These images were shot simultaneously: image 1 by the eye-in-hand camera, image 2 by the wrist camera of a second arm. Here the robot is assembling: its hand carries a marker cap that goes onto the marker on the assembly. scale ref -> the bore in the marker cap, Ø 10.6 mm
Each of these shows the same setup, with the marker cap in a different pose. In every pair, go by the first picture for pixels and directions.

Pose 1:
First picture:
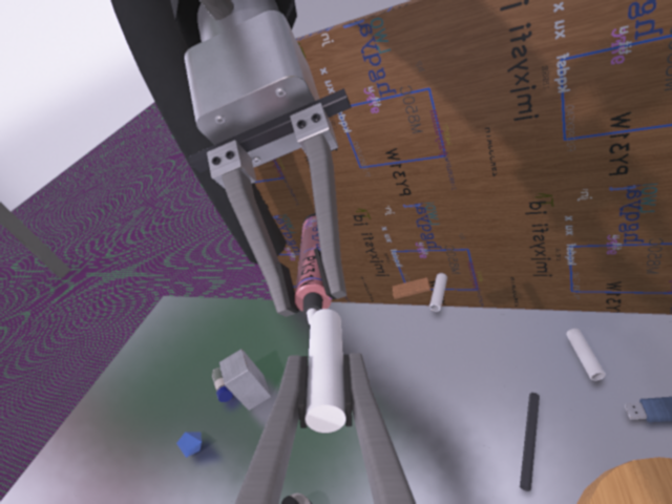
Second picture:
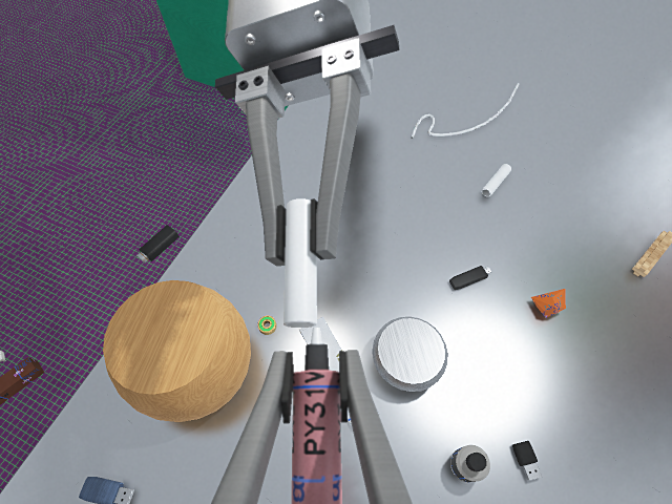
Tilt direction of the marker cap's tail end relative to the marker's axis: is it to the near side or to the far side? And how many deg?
0°
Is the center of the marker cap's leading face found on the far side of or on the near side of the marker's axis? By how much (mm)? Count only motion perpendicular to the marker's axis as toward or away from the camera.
near side, 1.9 mm
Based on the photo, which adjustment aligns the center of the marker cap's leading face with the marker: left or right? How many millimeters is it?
left, 6.0 mm
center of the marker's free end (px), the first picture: (311, 322)
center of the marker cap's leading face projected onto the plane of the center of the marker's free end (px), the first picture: (326, 318)
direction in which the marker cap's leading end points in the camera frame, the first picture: [-0.02, -0.48, 0.88]
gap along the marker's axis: 1.4 mm

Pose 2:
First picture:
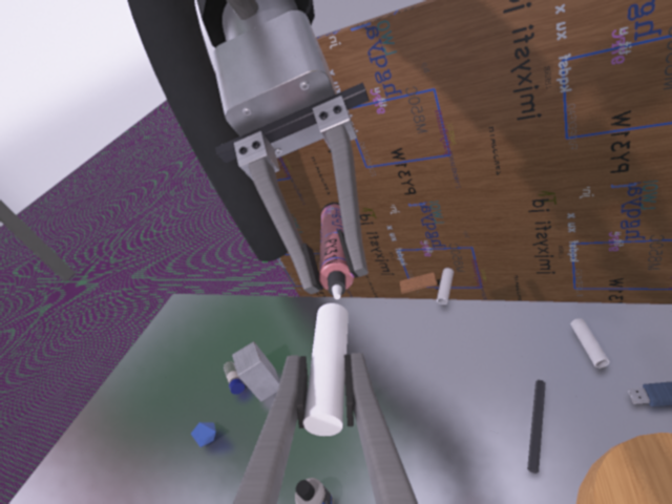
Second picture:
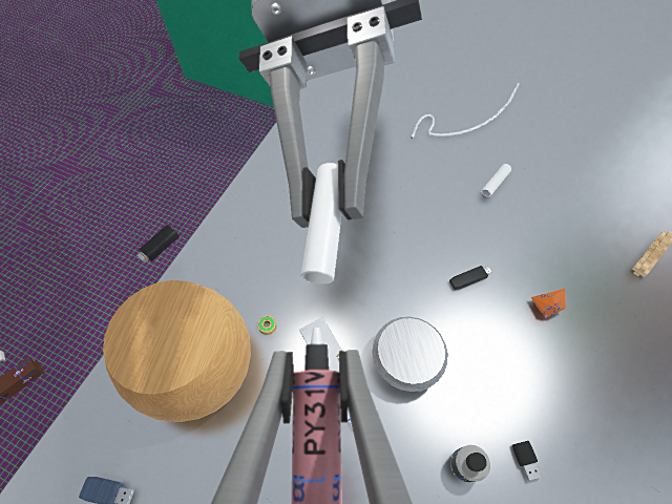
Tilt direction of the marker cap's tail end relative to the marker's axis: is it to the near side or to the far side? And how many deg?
far side, 8°
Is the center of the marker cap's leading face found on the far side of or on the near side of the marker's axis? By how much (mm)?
near side, 3.8 mm
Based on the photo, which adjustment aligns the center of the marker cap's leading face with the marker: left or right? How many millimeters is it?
right, 2.0 mm
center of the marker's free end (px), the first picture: (337, 296)
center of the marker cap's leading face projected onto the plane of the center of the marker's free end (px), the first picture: (332, 289)
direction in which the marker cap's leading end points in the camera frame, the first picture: [0.06, -0.60, 0.80]
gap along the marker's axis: 18.4 mm

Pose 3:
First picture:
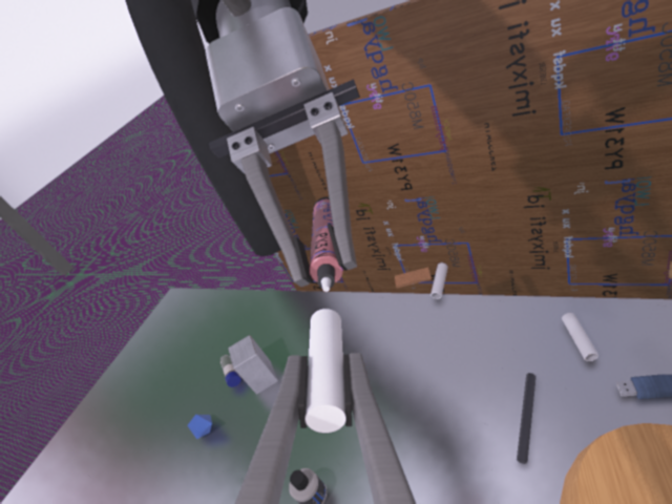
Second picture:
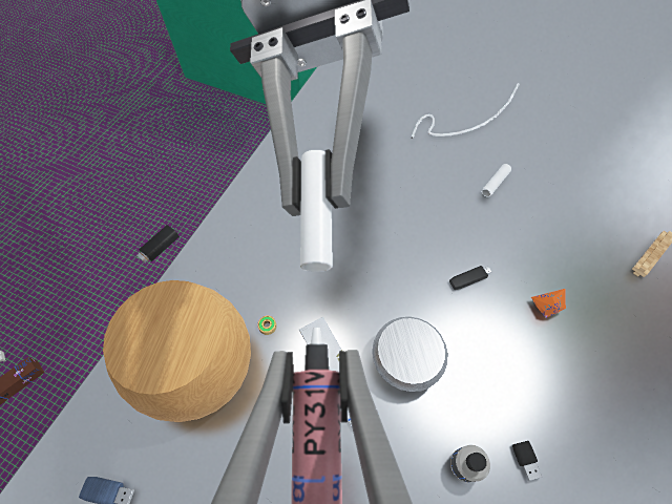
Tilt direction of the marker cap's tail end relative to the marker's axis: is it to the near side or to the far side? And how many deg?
0°
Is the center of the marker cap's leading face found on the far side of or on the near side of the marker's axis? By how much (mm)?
0.0 mm
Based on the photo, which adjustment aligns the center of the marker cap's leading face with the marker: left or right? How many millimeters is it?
0.0 mm
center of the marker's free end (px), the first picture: (326, 289)
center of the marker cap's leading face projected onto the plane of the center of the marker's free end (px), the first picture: (326, 289)
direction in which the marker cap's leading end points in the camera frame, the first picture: [-0.02, -0.48, 0.88]
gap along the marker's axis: 24.3 mm

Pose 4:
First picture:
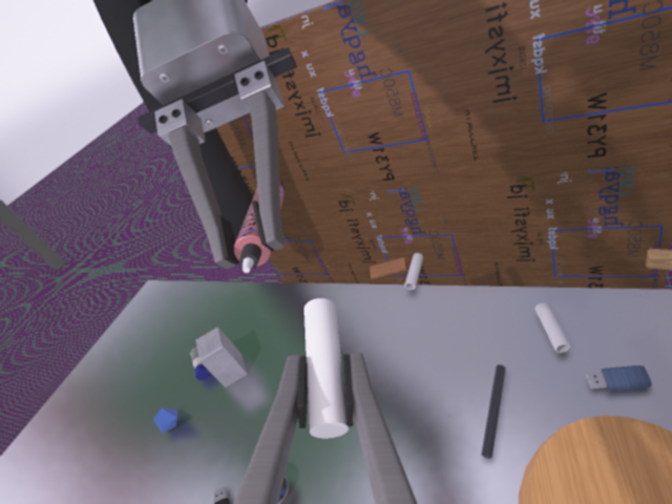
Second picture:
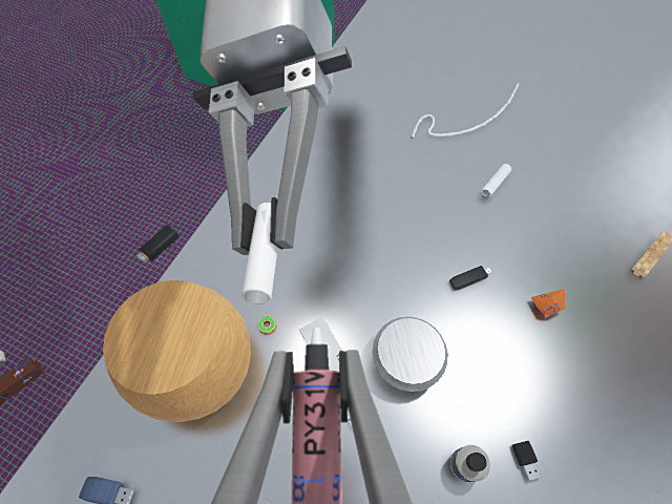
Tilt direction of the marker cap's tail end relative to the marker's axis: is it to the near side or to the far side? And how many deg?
far side, 15°
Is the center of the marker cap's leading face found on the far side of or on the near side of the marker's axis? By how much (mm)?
far side, 1.6 mm
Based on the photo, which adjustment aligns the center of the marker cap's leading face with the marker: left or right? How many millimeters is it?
left, 33.4 mm
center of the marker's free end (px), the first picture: (246, 269)
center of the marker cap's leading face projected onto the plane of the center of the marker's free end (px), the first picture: (320, 284)
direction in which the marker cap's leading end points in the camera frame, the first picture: [-0.09, -0.71, 0.70]
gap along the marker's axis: 17.3 mm

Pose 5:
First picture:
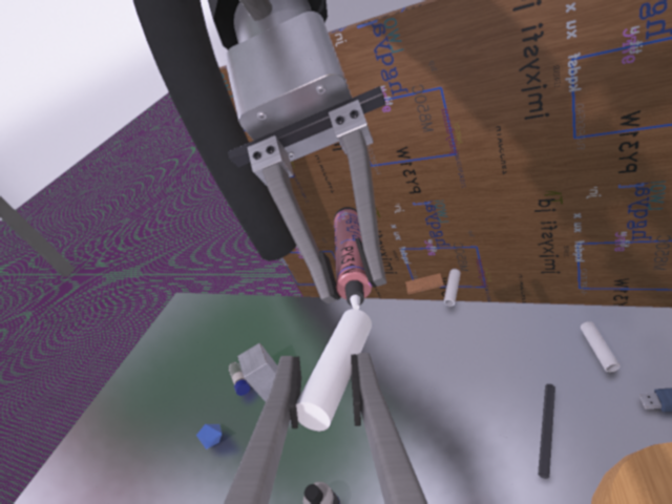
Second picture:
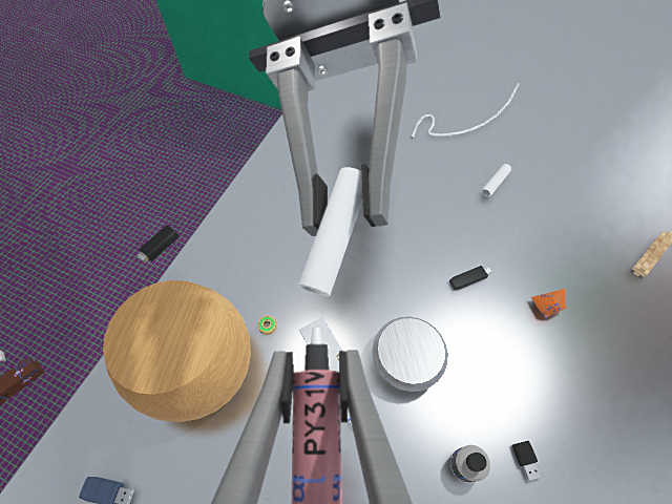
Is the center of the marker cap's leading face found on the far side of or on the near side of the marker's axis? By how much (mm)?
near side, 3.1 mm
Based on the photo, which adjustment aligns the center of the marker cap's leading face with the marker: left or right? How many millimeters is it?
right, 0.1 mm
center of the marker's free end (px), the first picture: (356, 307)
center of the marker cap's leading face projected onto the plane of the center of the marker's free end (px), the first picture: (355, 302)
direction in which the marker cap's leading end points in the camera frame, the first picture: [0.33, -0.48, 0.81]
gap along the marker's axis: 13.8 mm

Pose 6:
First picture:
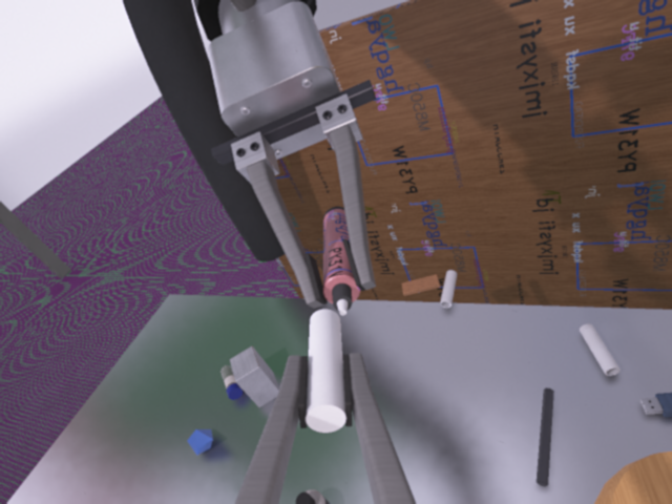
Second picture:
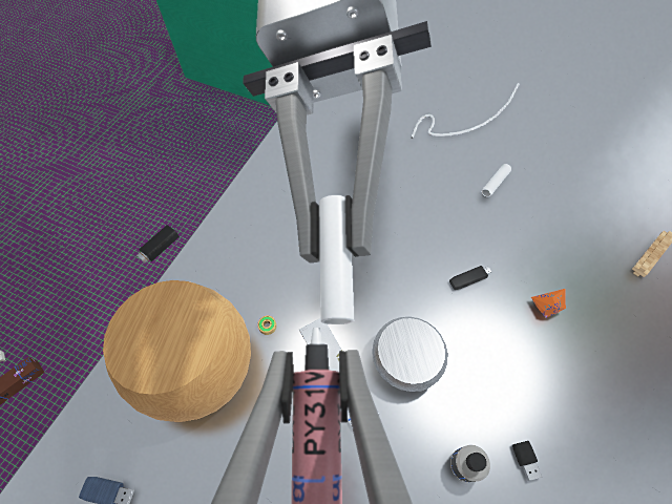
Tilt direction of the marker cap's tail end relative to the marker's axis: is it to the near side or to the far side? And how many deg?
0°
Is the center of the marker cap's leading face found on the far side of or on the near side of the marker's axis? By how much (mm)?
far side, 2.4 mm
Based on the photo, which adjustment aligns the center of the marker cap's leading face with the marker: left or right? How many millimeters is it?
right, 7.7 mm
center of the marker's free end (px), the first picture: (343, 312)
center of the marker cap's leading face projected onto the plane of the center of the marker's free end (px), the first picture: (325, 317)
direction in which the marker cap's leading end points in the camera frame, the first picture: [-0.03, -0.48, 0.88]
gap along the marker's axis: 2.2 mm
